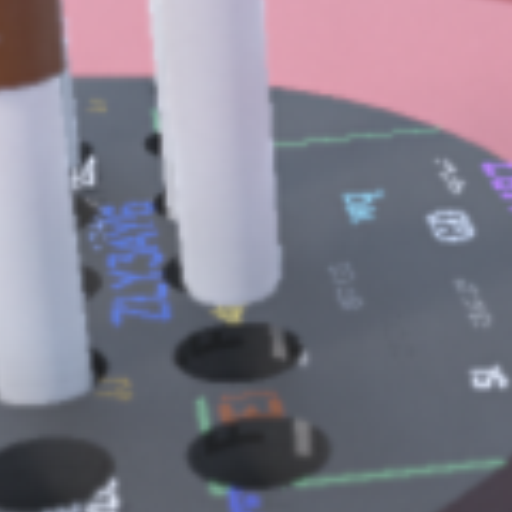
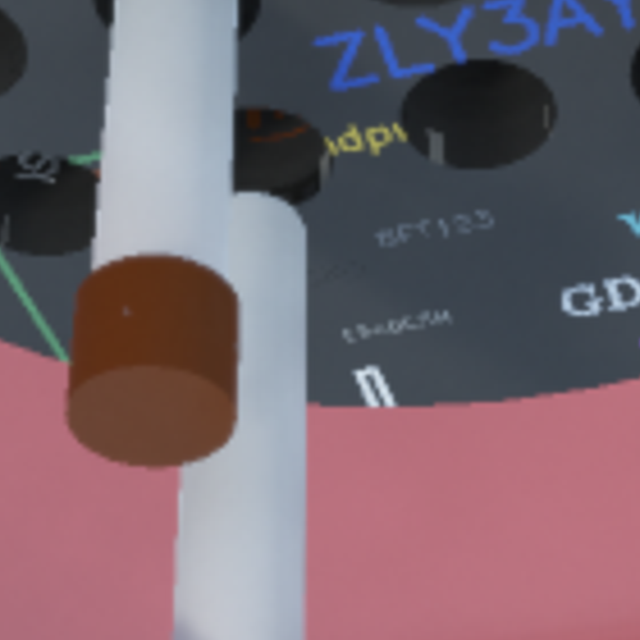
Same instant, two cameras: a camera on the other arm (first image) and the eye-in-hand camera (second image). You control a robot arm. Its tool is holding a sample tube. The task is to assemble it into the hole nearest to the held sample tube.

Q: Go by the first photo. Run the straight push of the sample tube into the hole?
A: Yes. It's lined up and straight, so guide it straight in.

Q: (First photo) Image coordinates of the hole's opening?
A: [238, 351]

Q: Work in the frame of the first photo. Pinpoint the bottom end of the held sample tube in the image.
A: [232, 286]

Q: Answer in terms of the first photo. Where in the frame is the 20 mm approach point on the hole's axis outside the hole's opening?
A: [221, 130]

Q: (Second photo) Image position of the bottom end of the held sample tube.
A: [250, 226]

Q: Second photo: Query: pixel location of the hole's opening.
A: [255, 161]

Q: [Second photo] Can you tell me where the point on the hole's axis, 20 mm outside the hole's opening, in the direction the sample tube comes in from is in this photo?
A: [249, 380]

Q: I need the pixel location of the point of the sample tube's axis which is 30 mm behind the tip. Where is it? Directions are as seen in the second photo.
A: [240, 589]

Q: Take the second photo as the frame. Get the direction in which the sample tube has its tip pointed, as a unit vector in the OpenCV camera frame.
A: [-0.04, -0.78, 0.63]

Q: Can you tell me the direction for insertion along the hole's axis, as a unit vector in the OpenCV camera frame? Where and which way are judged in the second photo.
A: [-0.04, -0.77, 0.63]

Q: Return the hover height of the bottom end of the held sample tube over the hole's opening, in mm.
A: 6.3 mm

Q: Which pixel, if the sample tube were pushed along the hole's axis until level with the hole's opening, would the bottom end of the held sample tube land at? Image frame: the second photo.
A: [251, 161]

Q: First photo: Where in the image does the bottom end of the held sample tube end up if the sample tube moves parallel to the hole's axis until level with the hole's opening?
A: [237, 353]
